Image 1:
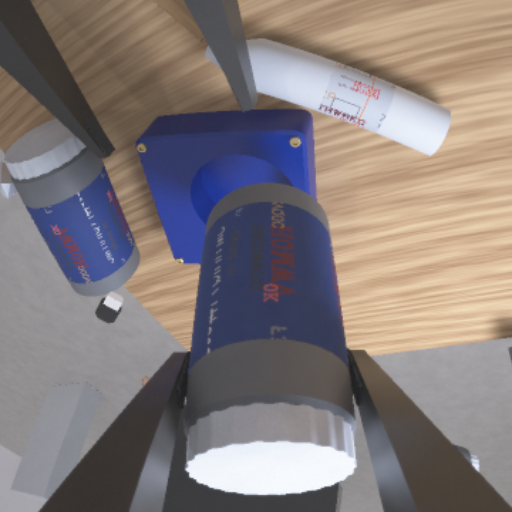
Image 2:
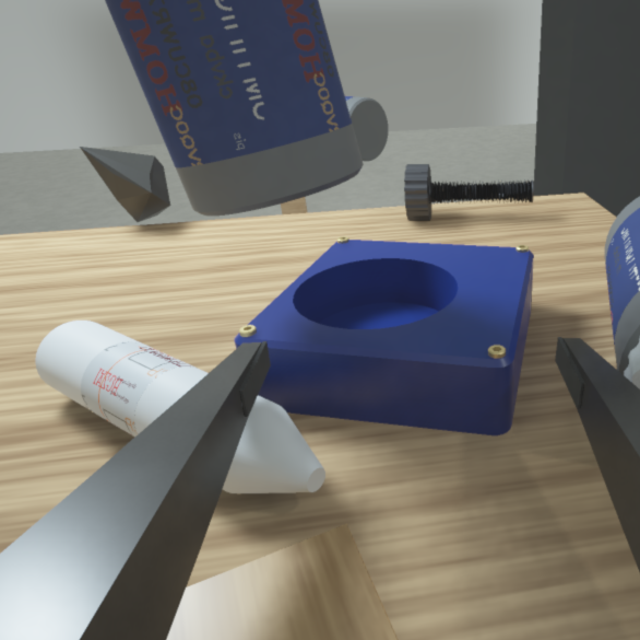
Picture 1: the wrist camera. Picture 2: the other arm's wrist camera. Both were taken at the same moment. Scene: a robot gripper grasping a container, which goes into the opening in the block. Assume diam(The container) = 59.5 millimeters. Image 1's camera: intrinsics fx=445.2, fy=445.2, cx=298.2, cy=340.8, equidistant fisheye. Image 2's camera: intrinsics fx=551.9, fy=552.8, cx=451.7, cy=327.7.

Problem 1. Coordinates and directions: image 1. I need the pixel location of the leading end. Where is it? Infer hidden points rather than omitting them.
(267,230)

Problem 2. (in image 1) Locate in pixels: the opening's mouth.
(243,202)

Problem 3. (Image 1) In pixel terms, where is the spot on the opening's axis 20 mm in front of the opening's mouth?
(235,223)

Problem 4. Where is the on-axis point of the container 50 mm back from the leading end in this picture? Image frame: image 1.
(268,310)

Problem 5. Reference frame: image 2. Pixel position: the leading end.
(282,190)

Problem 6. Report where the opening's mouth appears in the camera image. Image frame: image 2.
(376,289)

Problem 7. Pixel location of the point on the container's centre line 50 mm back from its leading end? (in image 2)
(227,31)

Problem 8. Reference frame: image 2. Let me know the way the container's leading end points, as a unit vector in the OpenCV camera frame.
[0.21, 0.88, 0.43]

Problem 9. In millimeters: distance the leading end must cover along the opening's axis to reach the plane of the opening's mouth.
43.9 mm

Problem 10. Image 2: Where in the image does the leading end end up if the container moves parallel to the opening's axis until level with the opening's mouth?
(302,302)

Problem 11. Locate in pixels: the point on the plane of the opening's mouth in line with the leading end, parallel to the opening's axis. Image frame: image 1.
(283,180)

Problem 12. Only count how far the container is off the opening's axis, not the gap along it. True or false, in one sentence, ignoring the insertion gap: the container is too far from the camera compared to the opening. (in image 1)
False, it is not too far from the camera.

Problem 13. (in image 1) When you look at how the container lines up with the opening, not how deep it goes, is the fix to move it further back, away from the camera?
Yes

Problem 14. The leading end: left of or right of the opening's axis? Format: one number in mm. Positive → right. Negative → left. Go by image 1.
17.2

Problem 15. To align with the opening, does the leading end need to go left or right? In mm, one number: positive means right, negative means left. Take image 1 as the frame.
-17.2

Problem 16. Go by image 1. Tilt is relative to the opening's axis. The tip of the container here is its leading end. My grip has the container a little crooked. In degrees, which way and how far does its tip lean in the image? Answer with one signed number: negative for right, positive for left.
10.7°

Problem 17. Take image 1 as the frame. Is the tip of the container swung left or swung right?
It's swung left.

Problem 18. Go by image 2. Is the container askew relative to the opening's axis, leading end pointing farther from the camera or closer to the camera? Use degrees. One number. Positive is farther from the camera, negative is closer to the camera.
-5.8

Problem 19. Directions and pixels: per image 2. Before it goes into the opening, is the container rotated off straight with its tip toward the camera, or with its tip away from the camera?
It's rotated with its tip toward the camera.
